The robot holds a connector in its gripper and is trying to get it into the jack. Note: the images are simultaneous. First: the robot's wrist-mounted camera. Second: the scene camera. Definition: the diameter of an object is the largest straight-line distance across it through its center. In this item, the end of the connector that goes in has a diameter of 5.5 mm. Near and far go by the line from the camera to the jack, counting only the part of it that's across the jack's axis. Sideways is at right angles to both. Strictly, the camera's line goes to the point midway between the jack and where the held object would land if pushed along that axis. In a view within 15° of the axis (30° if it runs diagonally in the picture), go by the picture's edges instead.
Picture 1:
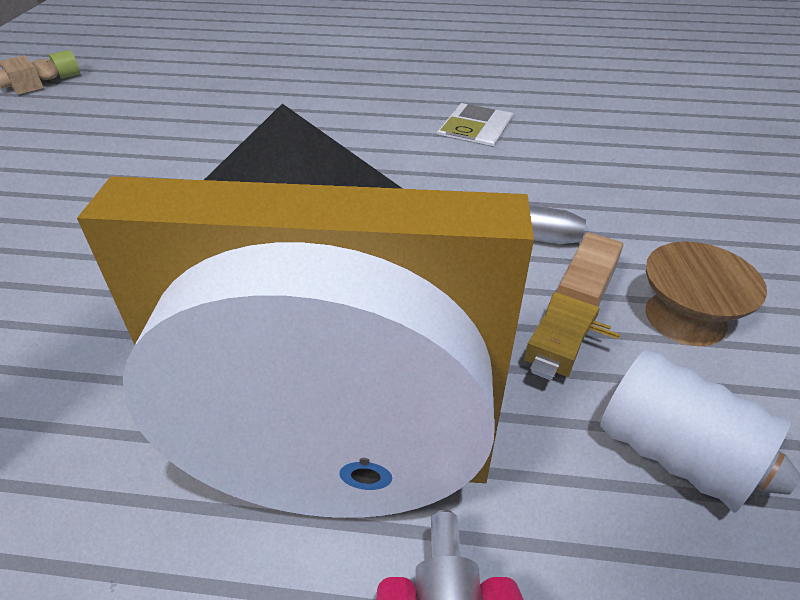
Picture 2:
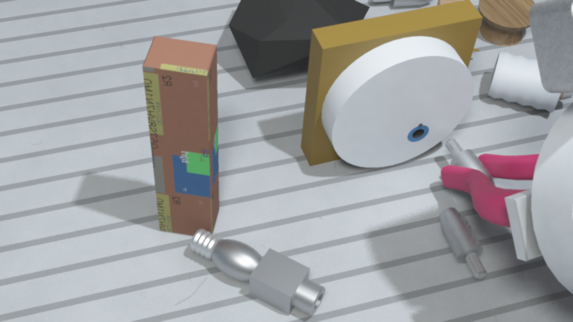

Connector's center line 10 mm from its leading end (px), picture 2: (460, 157)
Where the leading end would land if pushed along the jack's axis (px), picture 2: (446, 137)
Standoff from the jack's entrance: 0.0030 m
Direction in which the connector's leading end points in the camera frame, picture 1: [0.00, -0.69, 0.72]
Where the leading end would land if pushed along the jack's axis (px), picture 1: (444, 500)
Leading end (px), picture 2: (449, 141)
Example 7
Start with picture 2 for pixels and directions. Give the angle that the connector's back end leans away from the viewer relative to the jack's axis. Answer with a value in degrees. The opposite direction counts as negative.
2.5
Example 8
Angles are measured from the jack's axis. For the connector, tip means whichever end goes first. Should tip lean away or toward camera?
away
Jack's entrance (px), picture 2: (418, 133)
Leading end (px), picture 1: (443, 514)
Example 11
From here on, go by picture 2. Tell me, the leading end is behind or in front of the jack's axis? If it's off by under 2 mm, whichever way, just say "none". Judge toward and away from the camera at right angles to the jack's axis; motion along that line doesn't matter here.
Behind
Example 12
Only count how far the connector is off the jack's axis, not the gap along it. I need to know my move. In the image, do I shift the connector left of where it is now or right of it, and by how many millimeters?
Left of it, 10.2 mm
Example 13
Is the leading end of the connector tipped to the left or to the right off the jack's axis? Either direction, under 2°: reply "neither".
Left
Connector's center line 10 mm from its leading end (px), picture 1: (446, 563)
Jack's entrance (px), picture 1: (365, 476)
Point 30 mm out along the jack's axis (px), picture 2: (447, 182)
